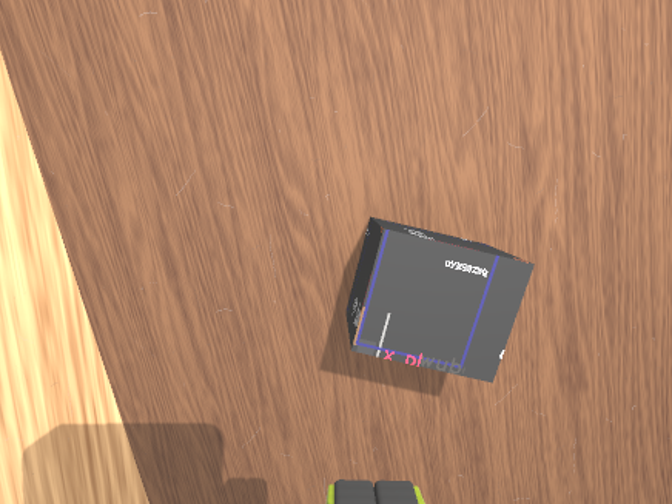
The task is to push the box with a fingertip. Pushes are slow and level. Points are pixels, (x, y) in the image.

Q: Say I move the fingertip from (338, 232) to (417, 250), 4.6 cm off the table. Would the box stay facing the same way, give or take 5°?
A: No.
